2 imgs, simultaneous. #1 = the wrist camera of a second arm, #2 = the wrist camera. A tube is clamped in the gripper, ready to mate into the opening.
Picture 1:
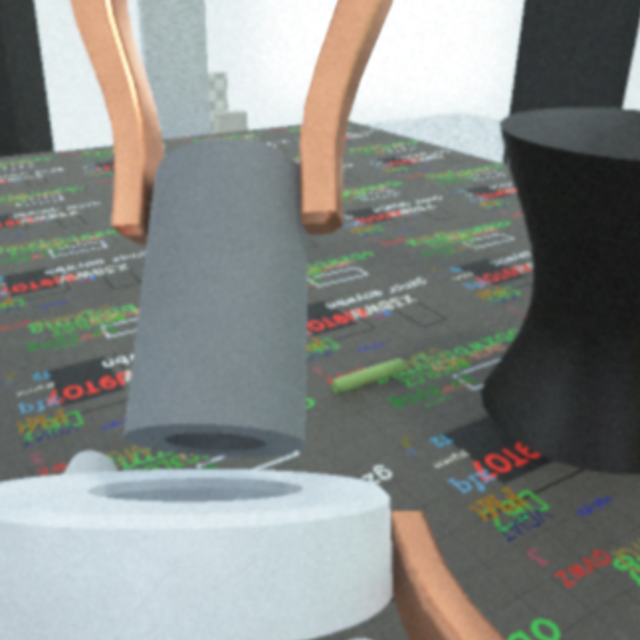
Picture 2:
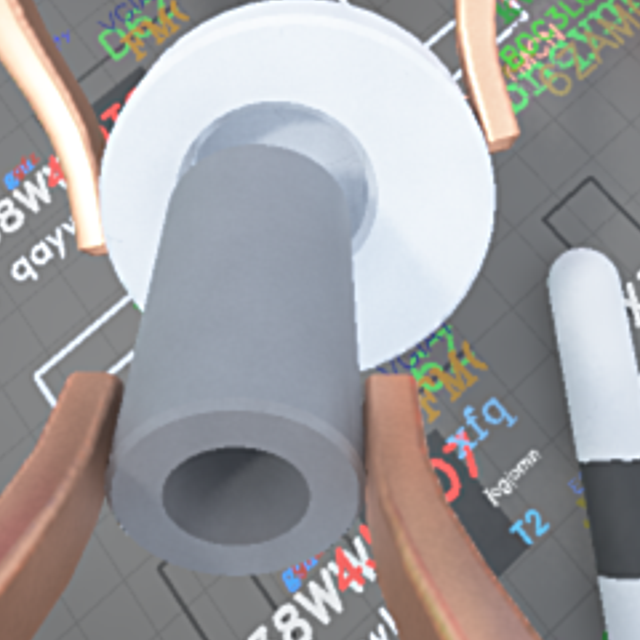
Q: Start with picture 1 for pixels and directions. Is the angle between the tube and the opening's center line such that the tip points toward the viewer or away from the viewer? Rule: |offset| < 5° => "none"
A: Toward

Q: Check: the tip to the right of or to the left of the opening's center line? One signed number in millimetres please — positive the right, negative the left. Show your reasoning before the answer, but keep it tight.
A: Tip at (215, 442), opening at (197, 488)
Gap along the axis ≈ 8.8 mm
Pushed straight in, it lands at (214, 487)
Its miss has a component of 17.4 px to the right
Scale that way ≈ 5.04 px/mm
Offset = 17.4 / 5.04 = 3.5 mm
=> 3.5

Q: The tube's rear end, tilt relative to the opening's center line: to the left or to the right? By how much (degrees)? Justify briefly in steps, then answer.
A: Tip at (215, 442)
50 mm back along its center line: (229, 224)
If it were straight, that would be at (219, 205)
The difference has a component of 11.2 px to the right
At about 4.46 px/mm, that's 11.2 / 4.46 = 2.5 mm
Its rear end leans asin(2.5 / 50) = 3° that way, so its tip points to the left
=> 3° right
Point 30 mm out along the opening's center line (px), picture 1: (200, 337)
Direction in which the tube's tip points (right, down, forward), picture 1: [-0.03, 0.91, -0.41]
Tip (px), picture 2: (258, 221)
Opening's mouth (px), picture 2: (277, 197)
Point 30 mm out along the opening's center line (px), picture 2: (267, 265)
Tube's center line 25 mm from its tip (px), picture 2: (251, 309)
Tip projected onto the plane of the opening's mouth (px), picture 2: (261, 203)

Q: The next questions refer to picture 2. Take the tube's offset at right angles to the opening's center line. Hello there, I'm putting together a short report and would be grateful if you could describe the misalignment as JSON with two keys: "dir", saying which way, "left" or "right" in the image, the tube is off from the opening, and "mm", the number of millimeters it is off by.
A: {"dir": "left", "mm": 3.0}

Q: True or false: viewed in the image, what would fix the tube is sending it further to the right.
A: True
